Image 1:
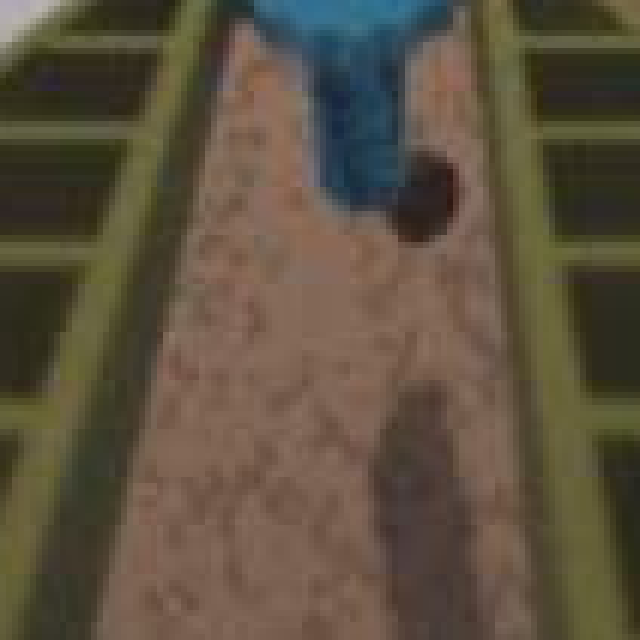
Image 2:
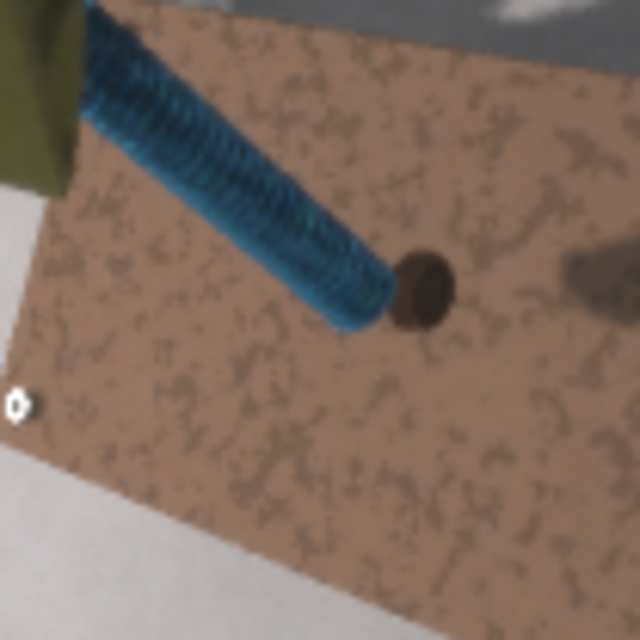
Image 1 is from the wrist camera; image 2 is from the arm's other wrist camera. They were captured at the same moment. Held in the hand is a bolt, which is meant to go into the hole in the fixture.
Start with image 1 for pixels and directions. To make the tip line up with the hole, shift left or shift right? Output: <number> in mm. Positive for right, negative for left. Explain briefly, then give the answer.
Tip at [360, 170], hole at [419, 195]
Gap along the axis ≈ 10.0 mm
Pushed straight in, it lands at [399, 200]
Its miss has a component of 20.1 px left
Scale that way ≈ 9.88 px/mm
Offset = 20.1 / 9.88 = 2.0 mm
Answer: 2.0
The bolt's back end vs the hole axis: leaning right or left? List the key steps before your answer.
Tip at [360, 170]
30 mm back along its center line: [354, 40]
If it were straight, that would be at [220, 61]
The difference has a component of 124.9 px right
At about 11.8 px/mm, that's 124.9 / 11.8 = 10.6 mm
Its back end leans asin(10.6 / 30) = 21° that way, so its tip points left
Answer: Right
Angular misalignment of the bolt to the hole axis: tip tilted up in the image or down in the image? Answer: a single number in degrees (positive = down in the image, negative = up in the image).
2
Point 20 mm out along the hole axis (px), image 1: [340, 132]
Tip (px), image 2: [363, 297]
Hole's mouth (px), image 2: [419, 291]
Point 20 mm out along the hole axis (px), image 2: [299, 261]
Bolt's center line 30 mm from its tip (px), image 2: [166, 127]
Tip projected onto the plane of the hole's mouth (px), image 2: [420, 311]
